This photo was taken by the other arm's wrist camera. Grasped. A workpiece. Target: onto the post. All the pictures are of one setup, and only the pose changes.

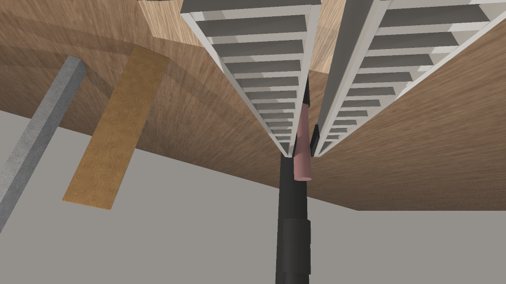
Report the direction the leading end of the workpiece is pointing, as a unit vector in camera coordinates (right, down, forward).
[0.09, -0.88, 0.46]

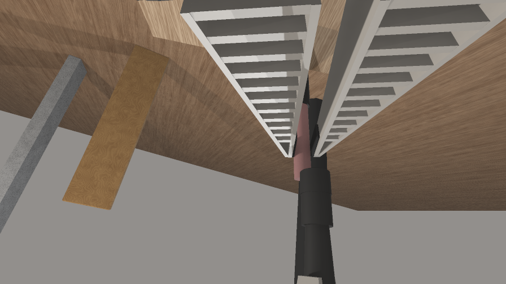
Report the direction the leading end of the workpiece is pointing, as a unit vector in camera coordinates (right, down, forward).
[0.07, -0.90, 0.44]

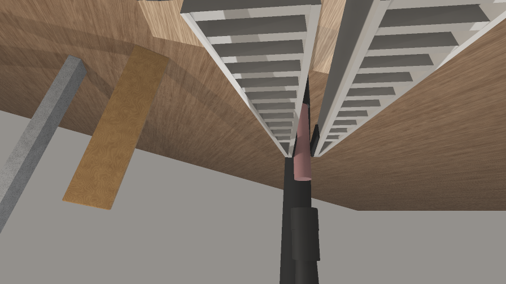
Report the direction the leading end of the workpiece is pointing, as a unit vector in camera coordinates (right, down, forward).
[0.04, -0.93, 0.36]

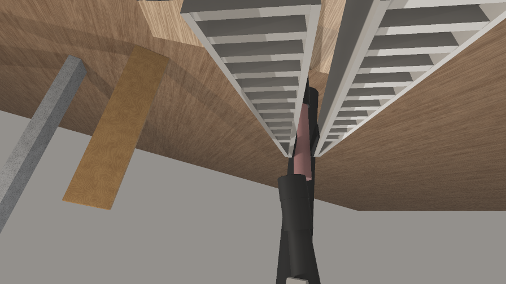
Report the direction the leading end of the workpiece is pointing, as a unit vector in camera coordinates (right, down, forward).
[-0.08, -0.93, 0.36]

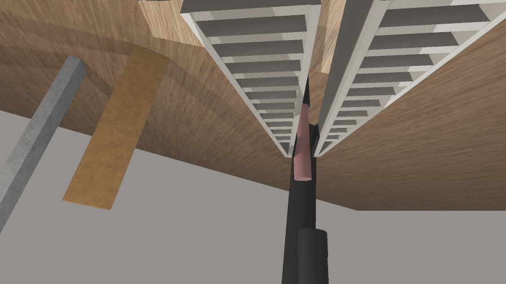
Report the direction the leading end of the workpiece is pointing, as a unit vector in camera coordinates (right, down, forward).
[0.12, -0.84, 0.53]
